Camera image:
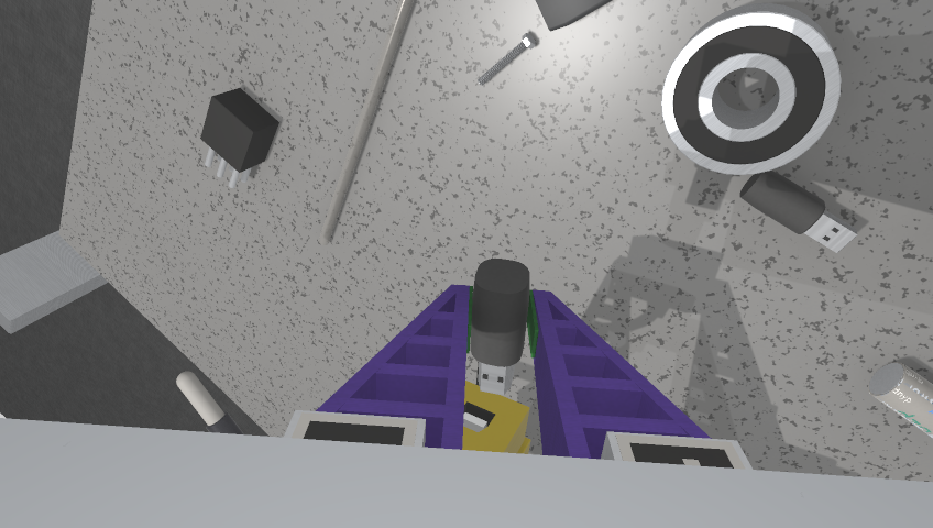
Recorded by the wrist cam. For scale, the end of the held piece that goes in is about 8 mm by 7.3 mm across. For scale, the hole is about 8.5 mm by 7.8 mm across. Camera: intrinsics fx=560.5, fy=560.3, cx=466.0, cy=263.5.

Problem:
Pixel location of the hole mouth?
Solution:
[474, 417]
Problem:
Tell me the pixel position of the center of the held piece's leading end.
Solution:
[494, 382]
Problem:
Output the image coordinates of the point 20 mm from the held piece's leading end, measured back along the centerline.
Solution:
[499, 322]
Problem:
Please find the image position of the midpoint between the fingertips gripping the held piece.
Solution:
[499, 300]
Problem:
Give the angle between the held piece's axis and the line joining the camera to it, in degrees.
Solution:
40
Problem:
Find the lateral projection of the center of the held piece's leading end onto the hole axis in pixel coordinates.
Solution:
[478, 375]
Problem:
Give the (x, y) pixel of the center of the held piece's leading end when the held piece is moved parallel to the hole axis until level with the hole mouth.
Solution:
[489, 424]
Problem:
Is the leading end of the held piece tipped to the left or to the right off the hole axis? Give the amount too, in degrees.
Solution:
2 deg right
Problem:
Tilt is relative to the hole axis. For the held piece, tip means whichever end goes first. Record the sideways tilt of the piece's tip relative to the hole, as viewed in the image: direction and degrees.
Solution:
Right, 2°
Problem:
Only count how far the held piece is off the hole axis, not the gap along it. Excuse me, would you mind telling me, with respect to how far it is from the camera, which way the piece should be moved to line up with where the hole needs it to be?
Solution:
Farther from the camera
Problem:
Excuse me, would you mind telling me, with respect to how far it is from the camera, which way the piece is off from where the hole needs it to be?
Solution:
Too near the camera
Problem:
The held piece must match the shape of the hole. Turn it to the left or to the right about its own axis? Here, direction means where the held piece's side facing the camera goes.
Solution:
Left
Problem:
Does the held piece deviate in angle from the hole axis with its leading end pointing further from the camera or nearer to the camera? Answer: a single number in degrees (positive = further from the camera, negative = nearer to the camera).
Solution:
+6
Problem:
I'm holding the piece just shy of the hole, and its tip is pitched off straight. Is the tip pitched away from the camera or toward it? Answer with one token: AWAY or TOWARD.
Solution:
AWAY
